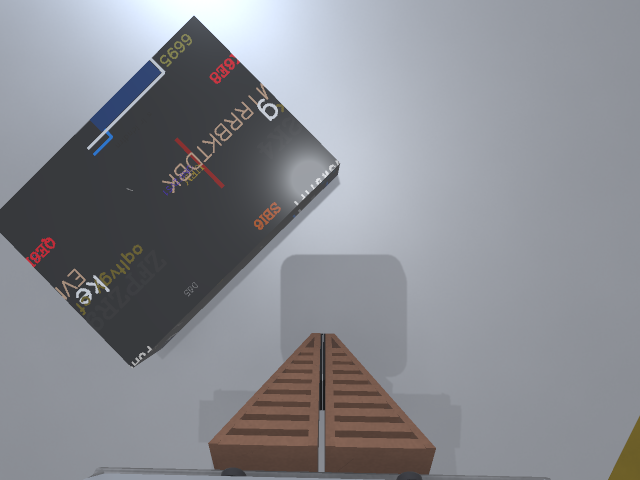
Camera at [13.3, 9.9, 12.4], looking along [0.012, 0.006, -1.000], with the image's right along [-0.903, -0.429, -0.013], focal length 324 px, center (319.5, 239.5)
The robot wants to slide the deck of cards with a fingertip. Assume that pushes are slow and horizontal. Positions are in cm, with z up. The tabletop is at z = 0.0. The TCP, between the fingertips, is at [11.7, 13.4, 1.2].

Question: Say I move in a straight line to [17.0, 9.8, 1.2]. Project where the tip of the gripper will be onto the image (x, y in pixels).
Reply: [229, 191]

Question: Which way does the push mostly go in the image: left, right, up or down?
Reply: up

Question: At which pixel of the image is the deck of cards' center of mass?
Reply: [176, 196]

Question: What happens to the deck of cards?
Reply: It slides, and turns counterclockwise by about 20° (seen from above).

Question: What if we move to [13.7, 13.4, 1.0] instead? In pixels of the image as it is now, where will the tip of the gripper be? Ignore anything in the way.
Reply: [272, 322]

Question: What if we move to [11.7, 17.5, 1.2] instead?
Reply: [271, 456]

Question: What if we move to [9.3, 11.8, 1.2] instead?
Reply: [405, 338]

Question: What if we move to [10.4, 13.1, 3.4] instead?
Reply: [368, 388]
